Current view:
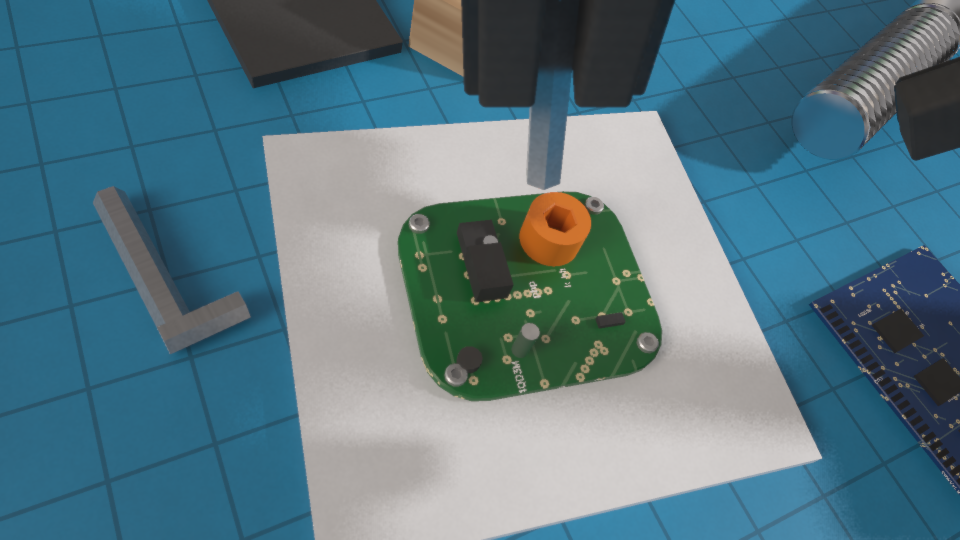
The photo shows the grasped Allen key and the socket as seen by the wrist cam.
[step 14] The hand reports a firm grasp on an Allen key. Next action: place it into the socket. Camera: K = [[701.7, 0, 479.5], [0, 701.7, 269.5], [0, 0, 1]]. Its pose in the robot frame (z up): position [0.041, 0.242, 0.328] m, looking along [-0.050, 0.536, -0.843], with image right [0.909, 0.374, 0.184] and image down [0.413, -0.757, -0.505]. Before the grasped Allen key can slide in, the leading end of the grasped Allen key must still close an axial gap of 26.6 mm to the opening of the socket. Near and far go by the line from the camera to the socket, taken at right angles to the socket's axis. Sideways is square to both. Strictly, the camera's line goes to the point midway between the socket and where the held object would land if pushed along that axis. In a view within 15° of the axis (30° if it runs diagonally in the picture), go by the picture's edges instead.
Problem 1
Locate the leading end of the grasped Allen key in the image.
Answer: (542, 179)
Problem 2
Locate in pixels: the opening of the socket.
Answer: (560, 217)
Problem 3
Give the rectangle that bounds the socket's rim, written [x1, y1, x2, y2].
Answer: [544, 204, 575, 231]
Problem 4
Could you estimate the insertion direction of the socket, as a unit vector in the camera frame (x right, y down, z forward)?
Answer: [-0.18, 0.51, 0.84]
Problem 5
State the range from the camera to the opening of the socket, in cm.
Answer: 15.1 cm
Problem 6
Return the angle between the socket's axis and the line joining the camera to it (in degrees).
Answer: 39 degrees
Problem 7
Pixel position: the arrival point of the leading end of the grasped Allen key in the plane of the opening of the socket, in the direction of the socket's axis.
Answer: (508, 260)
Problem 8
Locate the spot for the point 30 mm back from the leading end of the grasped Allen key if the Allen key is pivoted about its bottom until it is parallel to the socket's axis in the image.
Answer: (601, 41)
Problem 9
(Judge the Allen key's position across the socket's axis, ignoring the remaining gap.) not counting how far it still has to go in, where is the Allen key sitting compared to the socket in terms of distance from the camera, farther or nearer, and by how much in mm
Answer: nearer, 15.6 mm
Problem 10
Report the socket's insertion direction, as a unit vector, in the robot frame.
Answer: [0.00, 0.00, -1.00]
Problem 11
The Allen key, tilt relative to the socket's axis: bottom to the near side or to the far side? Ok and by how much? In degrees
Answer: near side, 9 degrees
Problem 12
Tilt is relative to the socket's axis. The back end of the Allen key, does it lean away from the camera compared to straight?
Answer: Yes
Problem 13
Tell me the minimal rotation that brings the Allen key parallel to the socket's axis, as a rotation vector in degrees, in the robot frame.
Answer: [8, 15, 0]
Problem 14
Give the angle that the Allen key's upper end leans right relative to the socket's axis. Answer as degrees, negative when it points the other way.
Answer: -15
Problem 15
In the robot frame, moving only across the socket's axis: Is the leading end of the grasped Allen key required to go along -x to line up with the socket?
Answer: no
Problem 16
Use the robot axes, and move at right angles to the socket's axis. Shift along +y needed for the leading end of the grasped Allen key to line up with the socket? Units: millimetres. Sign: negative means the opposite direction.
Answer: 15.6
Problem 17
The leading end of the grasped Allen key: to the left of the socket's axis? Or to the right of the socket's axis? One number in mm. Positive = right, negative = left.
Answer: -6.0
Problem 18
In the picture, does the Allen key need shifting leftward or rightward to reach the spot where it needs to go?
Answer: It needs shifting rightward.
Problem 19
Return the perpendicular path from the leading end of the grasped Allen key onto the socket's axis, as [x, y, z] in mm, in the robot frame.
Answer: [6.1, 15.6, 0.0]
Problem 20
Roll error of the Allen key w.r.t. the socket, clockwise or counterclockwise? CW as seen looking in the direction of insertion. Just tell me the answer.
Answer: clockwise
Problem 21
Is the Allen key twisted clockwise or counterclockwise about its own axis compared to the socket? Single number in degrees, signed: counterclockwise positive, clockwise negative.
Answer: -16
